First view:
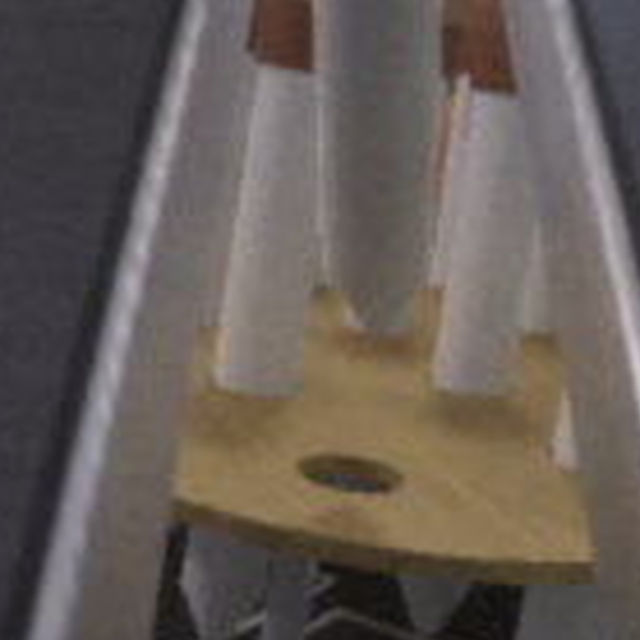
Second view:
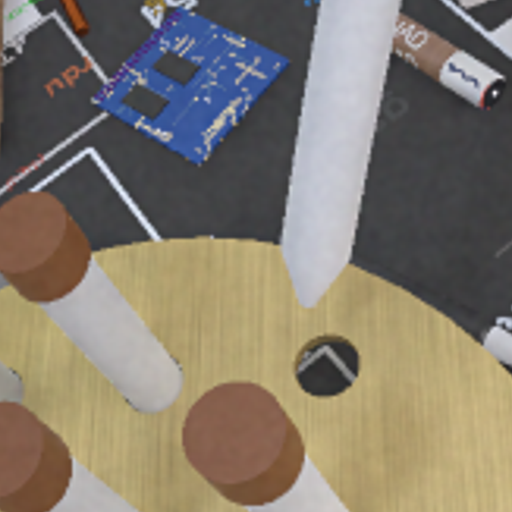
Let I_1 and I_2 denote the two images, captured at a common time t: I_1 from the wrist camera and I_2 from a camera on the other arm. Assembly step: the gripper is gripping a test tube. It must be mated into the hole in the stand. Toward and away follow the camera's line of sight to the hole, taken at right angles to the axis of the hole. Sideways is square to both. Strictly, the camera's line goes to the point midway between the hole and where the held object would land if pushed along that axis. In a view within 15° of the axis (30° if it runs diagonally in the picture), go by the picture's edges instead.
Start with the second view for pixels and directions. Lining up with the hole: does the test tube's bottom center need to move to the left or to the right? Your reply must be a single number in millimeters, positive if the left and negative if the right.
2.4

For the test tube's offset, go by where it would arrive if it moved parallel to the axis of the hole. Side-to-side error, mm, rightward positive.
2.4 mm

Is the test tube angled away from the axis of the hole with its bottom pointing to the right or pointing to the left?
left

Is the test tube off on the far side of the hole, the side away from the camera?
Yes

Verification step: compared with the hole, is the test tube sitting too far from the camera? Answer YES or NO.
YES

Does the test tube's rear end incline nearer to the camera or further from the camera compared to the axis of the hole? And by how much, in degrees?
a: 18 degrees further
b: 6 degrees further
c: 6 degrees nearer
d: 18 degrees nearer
a
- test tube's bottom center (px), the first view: (377,326)
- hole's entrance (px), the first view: (351,473)
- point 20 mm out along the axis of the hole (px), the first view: (375,326)
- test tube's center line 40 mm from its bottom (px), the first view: (377,57)
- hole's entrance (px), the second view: (326,365)
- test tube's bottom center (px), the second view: (307,302)
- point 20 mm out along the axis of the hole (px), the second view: (301,320)
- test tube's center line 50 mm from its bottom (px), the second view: (352,45)
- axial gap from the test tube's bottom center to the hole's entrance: 20.9 mm
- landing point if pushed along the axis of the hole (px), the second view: (332,351)
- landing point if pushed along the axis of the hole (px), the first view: (351,482)

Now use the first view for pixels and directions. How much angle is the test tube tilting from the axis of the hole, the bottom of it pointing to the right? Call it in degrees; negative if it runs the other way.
6

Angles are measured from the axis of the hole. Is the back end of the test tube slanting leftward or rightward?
It slants leftward.
